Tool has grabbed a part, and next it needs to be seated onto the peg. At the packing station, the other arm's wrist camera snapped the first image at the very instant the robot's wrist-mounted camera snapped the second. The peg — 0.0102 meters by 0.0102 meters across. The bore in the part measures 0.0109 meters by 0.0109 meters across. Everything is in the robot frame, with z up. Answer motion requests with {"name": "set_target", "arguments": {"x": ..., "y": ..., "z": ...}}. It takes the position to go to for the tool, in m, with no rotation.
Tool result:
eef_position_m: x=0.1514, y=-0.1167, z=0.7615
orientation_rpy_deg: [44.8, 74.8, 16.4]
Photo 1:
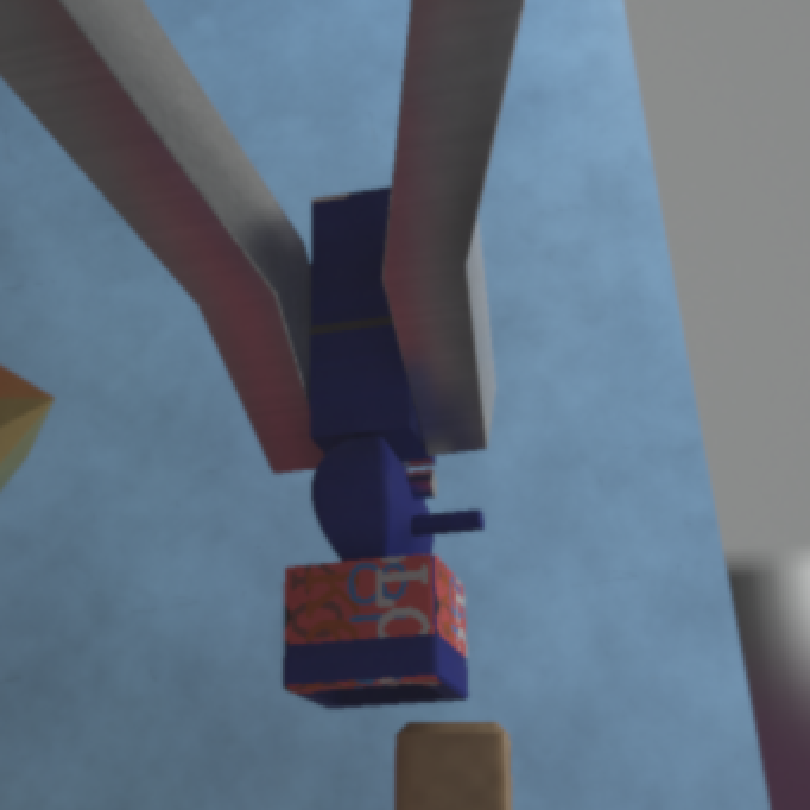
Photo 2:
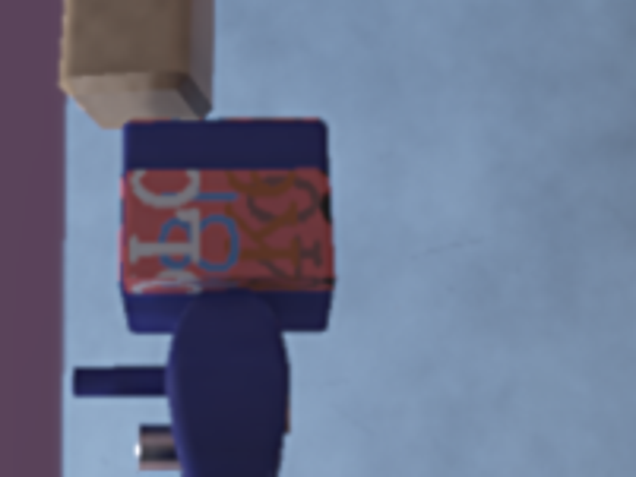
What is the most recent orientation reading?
[44.8, 74.8, 16.4]
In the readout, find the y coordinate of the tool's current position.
-0.1167
